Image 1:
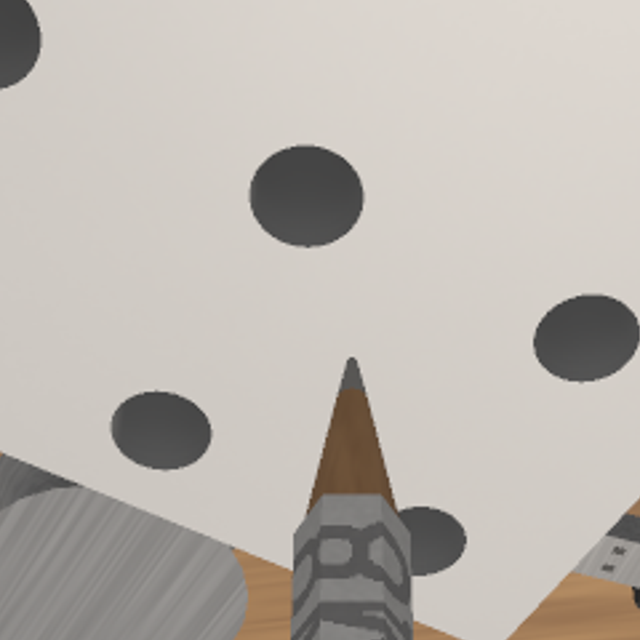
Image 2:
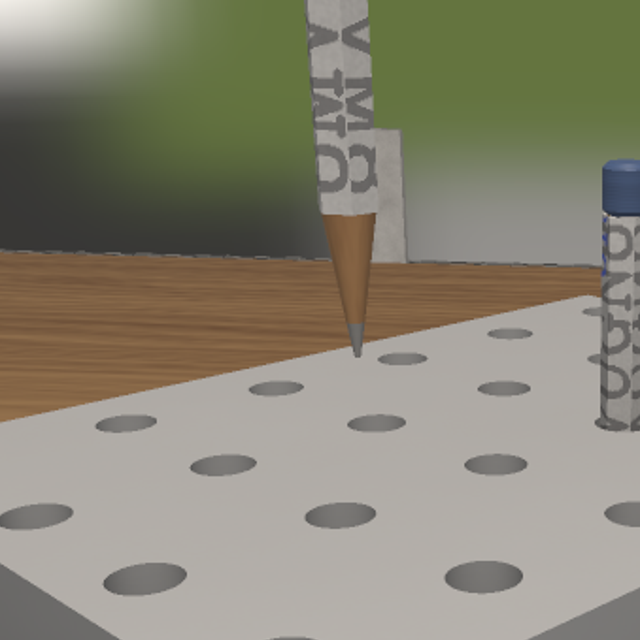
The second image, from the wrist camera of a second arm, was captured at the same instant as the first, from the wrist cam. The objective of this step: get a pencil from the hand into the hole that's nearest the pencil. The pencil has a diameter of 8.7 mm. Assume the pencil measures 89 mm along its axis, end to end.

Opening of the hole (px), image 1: (306,197)
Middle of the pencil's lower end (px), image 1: (352,361)
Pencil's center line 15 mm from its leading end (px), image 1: (352,483)
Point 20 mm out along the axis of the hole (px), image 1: (302,330)
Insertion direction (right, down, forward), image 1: [0.00, -0.77, 0.63]
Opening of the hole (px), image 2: (340,515)
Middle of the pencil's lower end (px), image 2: (357,357)
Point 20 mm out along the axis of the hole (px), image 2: (331,387)
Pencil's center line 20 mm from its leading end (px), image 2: (349,215)
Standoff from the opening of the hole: 25 mm
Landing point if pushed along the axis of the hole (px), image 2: (367,516)
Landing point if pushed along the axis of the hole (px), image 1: (352,194)

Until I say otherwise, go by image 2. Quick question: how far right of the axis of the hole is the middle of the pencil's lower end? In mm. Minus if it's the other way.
4

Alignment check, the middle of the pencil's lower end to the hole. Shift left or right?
Left

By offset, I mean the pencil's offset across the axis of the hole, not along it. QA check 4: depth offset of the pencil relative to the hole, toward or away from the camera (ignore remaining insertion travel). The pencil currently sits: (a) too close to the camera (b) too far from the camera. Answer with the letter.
a

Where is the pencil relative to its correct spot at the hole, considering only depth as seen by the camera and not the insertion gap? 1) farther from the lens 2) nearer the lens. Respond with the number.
2

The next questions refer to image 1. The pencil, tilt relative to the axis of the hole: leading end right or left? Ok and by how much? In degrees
0°

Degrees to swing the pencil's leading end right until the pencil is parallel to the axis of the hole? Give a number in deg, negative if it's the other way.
0
